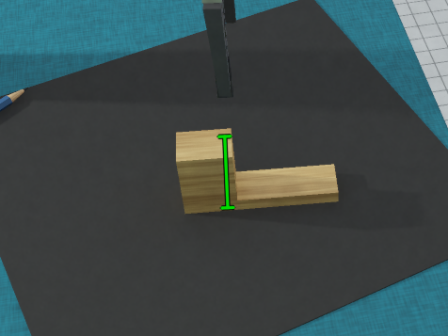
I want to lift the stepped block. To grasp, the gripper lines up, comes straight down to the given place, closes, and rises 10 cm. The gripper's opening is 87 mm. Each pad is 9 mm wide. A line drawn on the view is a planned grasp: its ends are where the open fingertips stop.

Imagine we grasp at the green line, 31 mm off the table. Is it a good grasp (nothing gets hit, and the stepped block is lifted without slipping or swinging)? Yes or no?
Yes
